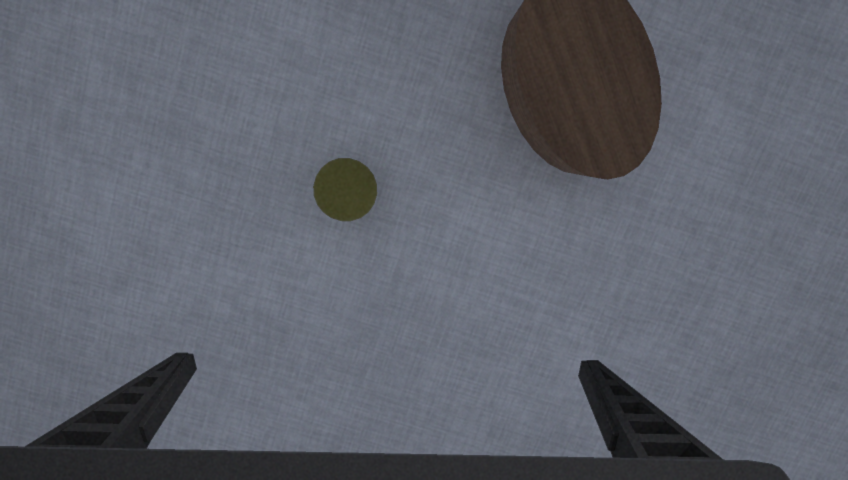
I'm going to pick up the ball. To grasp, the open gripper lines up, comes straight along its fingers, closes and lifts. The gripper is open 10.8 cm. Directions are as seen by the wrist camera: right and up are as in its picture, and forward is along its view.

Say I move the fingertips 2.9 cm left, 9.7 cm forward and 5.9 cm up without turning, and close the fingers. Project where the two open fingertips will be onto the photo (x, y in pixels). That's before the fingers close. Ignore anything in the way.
[232, 188] and [454, 192]

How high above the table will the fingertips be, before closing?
1.8 cm

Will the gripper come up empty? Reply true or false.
false
